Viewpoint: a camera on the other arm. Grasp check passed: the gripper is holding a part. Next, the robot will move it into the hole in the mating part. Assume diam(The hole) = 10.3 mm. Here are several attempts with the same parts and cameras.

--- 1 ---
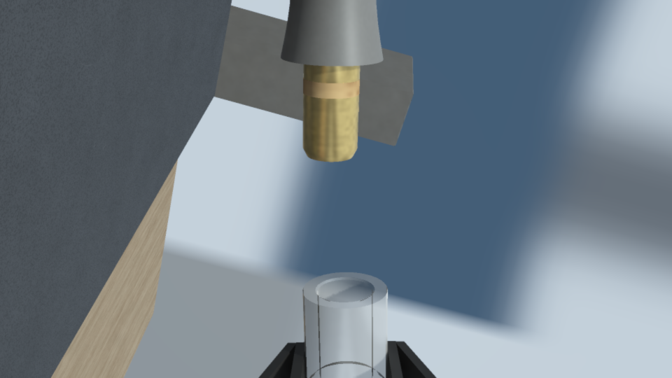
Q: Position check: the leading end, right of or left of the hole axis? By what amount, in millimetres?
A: Left, 2.4 mm
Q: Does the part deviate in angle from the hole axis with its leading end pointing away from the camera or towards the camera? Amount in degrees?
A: Away, 2.5°
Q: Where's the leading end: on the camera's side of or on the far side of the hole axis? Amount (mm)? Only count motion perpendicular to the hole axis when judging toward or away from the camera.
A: Far side, 6.2 mm
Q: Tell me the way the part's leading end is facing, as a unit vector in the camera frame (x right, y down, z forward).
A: [-0.02, 0.94, 0.33]

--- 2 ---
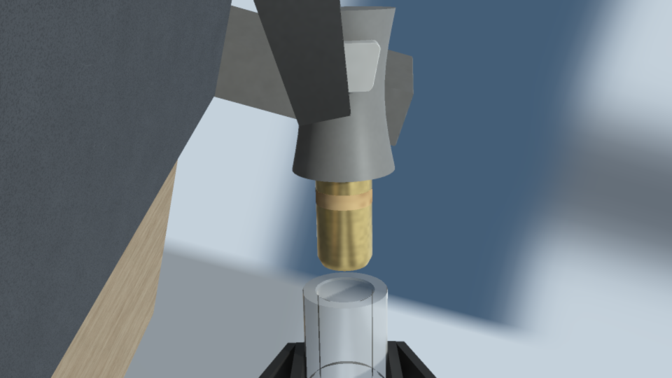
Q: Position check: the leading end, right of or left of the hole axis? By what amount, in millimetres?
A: Right, 0.1 mm
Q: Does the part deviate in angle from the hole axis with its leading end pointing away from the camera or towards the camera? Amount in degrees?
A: 0.0°
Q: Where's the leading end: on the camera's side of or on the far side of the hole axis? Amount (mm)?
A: 0.0 mm
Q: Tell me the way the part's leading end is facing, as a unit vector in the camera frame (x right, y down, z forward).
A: [0.02, 0.96, 0.29]

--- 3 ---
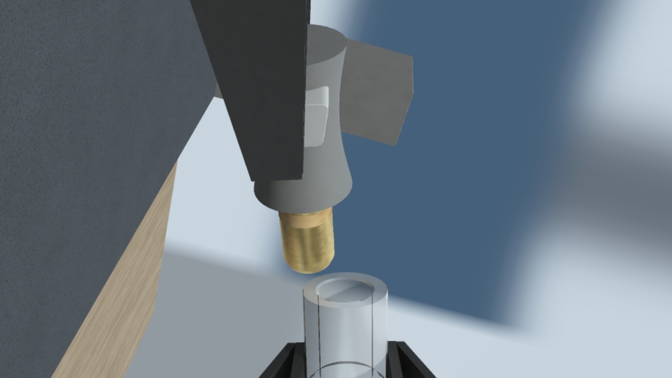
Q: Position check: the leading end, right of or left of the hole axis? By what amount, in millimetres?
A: Left, 6.7 mm
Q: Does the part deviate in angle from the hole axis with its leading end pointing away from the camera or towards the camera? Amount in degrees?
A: Away, 17.5°
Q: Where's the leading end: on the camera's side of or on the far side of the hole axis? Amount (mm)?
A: Far side, 9.3 mm
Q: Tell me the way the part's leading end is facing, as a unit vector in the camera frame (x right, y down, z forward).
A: [0.04, 0.83, 0.56]

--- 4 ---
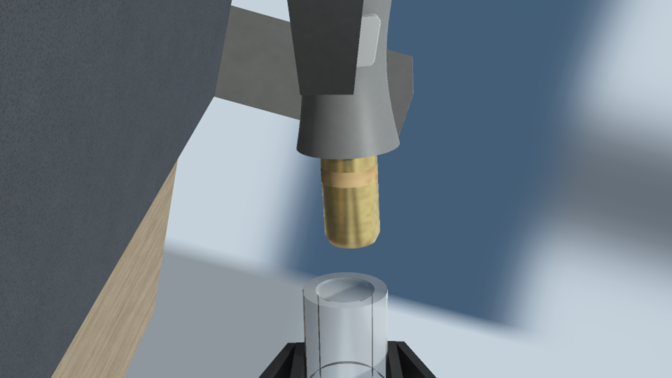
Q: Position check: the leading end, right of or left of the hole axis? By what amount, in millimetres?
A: Right, 1.6 mm
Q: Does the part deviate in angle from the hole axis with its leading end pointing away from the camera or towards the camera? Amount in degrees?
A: Away, 1.5°
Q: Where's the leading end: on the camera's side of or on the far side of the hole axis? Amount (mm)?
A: Far side, 0.9 mm
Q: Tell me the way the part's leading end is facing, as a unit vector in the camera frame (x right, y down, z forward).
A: [0.06, 0.95, 0.31]

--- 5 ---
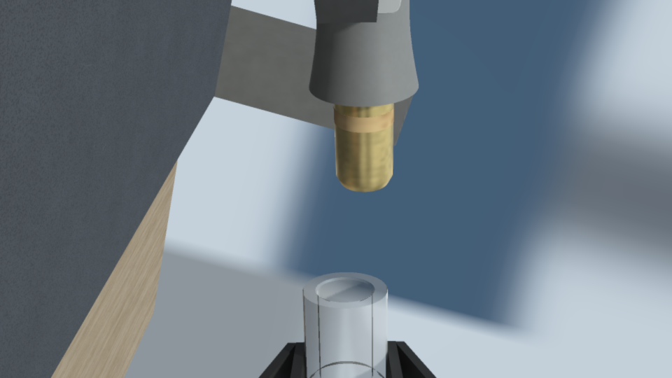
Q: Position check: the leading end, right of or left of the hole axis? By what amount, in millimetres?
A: Right, 3.7 mm
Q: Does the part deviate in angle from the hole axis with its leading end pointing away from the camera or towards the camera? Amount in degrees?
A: Away, 12.8°
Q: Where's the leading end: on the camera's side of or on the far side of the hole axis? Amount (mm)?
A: Far side, 0.3 mm
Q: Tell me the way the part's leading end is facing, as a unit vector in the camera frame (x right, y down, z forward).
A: [0.03, 0.87, 0.49]

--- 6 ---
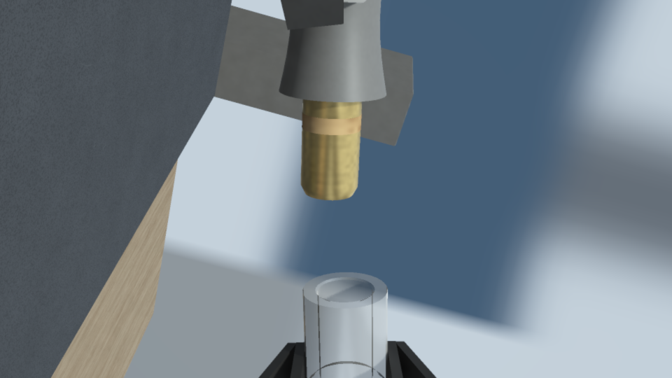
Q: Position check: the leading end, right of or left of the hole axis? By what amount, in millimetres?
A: Left, 2.6 mm
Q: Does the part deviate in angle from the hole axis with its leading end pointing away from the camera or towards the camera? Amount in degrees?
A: Away, 1.2°
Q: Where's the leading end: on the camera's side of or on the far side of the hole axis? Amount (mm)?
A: Camera's side, 1.3 mm
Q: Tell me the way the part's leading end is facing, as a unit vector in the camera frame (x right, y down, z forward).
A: [-0.04, 0.95, 0.31]

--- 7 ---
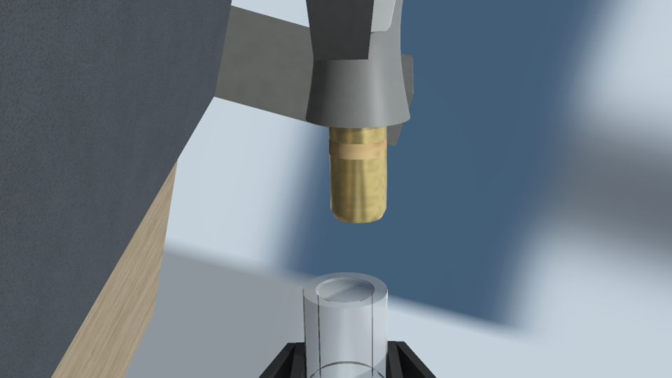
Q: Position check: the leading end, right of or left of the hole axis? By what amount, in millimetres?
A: Right, 2.6 mm
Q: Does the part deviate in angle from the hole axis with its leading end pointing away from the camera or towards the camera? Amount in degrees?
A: 0.0°
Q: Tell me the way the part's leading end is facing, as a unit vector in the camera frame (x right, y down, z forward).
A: [0.02, 0.96, 0.29]

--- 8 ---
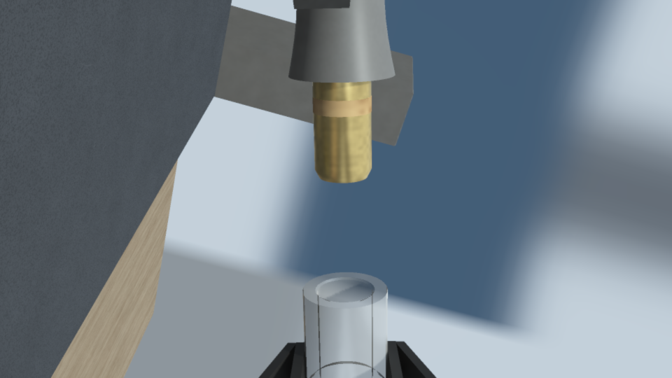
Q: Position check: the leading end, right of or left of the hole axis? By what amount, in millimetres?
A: 0.0 mm
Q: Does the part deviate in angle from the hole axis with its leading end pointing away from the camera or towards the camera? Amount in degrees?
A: 0.0°
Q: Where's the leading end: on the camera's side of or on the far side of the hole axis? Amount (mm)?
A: 0.0 mm
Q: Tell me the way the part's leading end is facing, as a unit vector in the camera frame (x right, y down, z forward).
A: [0.02, 0.96, 0.29]
